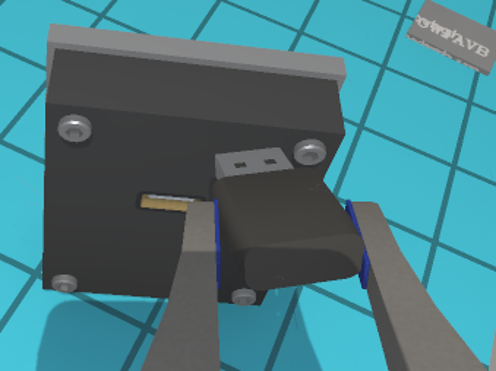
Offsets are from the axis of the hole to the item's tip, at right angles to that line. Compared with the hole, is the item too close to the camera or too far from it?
Too close

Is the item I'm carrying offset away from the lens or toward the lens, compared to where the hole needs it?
It's offset toward the lens.

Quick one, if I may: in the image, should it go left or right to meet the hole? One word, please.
left

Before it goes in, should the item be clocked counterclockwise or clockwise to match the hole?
clockwise

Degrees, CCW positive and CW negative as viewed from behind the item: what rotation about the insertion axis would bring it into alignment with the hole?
-9.2°

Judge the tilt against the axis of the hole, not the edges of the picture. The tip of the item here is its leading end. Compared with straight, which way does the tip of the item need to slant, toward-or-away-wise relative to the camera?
Toward the camera

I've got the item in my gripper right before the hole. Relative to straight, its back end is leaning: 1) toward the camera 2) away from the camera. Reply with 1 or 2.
1

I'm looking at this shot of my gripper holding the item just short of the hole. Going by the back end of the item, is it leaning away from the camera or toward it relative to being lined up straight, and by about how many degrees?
Toward the camera, 27.9°

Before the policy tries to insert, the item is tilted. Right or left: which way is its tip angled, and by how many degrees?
Left, 10.5 degrees

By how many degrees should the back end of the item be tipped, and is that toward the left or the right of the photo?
10.5°, toward the left.

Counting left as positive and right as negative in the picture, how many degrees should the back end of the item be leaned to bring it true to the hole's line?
10.5°
